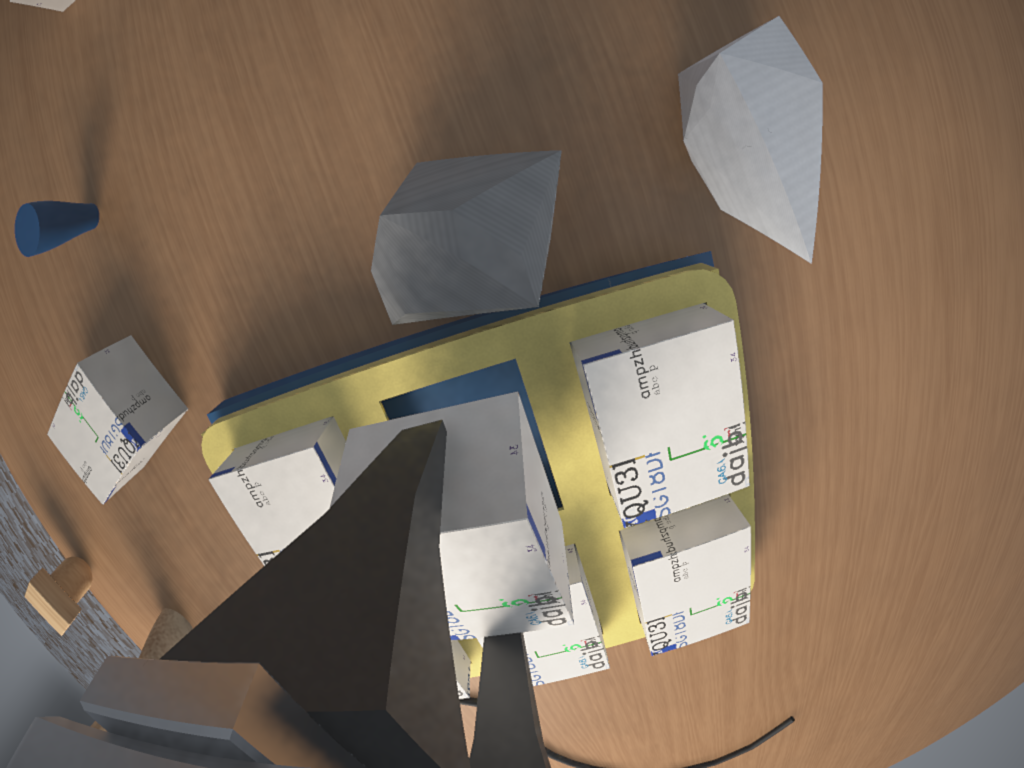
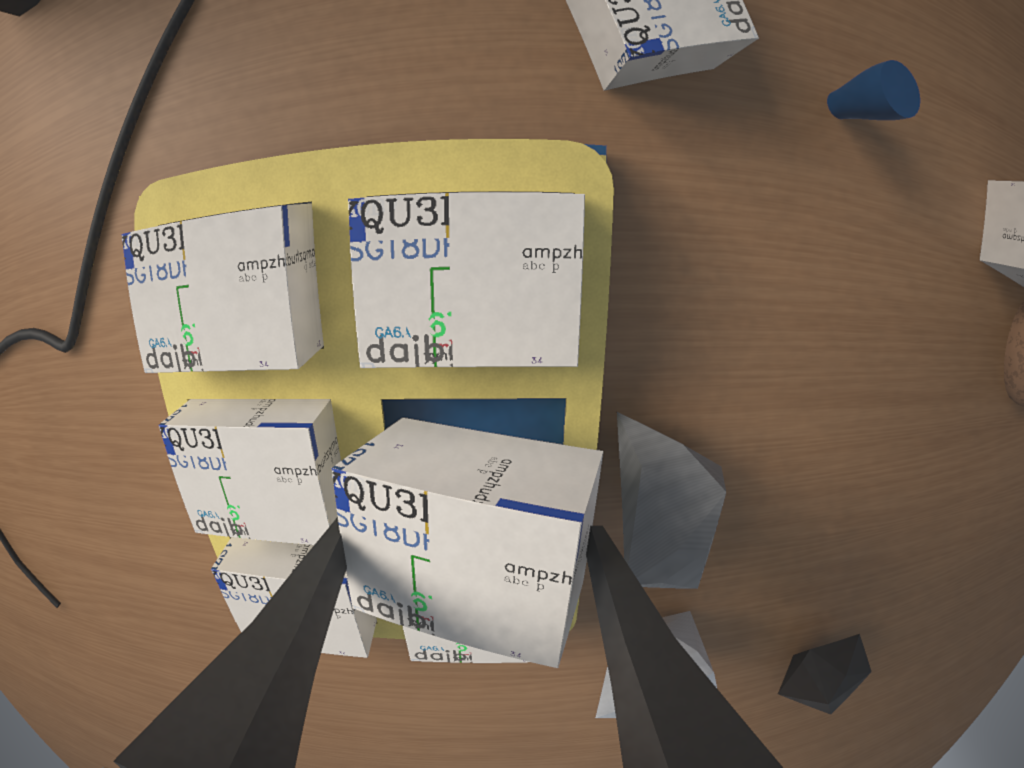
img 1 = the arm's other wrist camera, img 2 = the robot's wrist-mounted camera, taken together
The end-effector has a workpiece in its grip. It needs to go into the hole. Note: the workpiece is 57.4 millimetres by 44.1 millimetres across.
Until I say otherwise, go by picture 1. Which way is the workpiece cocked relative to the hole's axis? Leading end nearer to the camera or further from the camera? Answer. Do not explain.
nearer
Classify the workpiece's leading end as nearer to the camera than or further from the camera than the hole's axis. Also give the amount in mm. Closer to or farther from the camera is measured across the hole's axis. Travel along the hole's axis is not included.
6.1 mm nearer
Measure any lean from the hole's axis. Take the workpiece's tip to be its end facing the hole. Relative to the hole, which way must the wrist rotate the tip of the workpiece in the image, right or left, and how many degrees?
Right, 2.4 degrees
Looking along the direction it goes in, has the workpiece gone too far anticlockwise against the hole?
No
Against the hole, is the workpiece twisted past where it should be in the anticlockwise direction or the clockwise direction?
clockwise
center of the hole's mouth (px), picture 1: (476, 459)
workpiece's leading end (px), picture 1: (466, 482)
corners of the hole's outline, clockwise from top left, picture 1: (378, 401), (515, 358), (564, 509), (444, 540)
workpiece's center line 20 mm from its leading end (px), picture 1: (465, 543)
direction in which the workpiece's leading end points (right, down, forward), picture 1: [-0.04, -0.66, 0.75]
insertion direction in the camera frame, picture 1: [-0.04, -0.38, 0.92]
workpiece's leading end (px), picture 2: (494, 503)
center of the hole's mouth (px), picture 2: (474, 461)
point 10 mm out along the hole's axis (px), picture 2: (473, 477)
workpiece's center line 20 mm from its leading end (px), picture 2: (469, 541)
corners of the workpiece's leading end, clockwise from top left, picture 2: (403, 417), (603, 450), (583, 582), (409, 542)
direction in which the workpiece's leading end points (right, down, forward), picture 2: [0.28, -0.29, 0.91]
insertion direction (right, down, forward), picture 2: [-0.03, -0.39, 0.92]
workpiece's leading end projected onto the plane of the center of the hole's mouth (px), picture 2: (494, 461)
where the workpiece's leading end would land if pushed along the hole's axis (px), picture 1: (470, 442)
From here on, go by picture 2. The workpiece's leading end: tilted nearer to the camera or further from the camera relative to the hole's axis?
further
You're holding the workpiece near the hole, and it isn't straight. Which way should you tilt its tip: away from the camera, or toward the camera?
toward
